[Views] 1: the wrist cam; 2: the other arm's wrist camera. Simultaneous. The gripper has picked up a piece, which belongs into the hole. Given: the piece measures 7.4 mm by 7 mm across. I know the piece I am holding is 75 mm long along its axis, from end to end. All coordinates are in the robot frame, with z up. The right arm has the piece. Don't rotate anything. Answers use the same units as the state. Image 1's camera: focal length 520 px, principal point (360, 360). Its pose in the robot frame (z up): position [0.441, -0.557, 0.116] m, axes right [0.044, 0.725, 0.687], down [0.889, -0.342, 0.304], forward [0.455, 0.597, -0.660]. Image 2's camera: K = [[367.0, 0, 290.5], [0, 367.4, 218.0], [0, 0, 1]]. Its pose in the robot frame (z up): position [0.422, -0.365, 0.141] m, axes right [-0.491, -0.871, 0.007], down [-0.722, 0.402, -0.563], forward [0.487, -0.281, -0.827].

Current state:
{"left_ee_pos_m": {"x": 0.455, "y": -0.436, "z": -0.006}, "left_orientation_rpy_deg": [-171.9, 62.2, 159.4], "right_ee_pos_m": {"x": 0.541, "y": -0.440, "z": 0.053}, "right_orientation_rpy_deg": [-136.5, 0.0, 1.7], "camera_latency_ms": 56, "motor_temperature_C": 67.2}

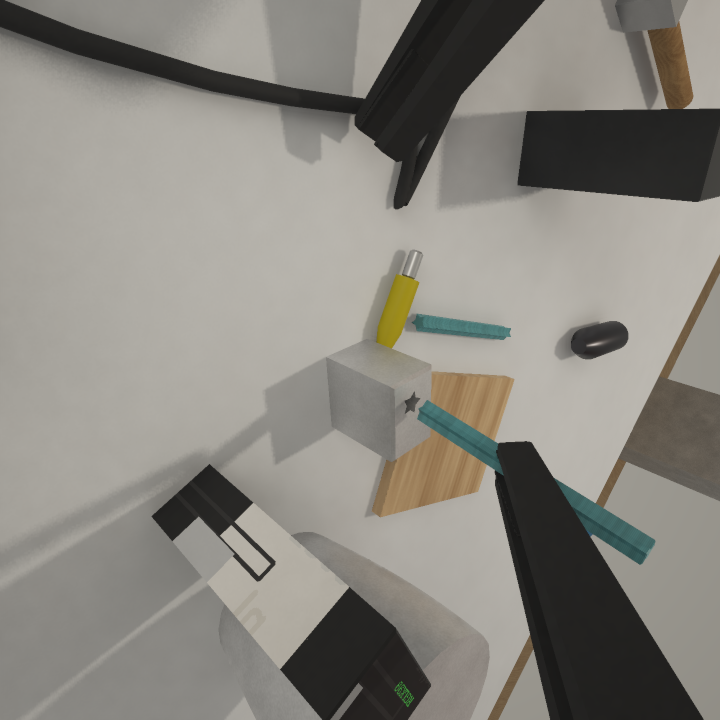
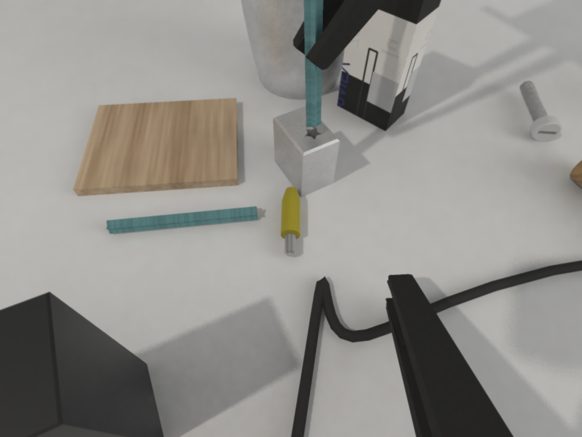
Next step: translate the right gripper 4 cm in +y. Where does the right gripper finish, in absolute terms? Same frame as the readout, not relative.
{"x": 0.541, "y": -0.400, "z": 0.053}
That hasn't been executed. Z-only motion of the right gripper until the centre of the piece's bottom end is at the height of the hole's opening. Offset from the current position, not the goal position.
{"x": 0.000, "y": 0.000, "z": -0.005}
